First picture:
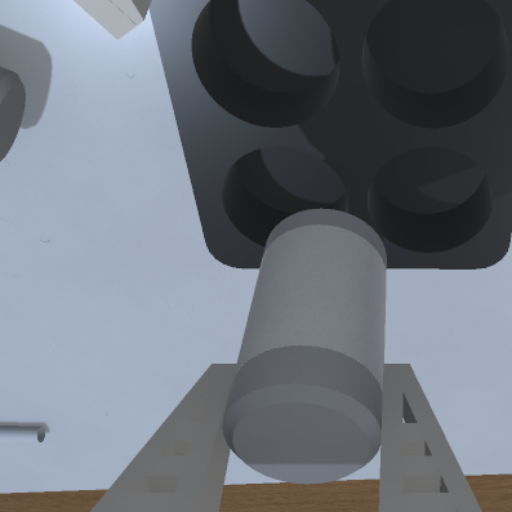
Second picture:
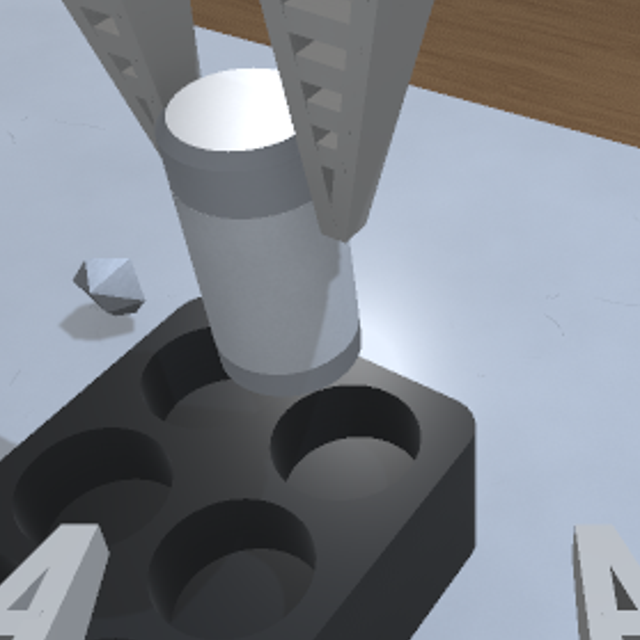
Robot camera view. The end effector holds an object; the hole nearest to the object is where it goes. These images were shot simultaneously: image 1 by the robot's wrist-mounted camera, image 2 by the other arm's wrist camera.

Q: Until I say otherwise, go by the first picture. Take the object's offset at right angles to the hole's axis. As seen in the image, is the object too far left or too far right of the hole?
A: Too far right
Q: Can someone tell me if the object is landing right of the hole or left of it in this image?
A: It's landing right of it.
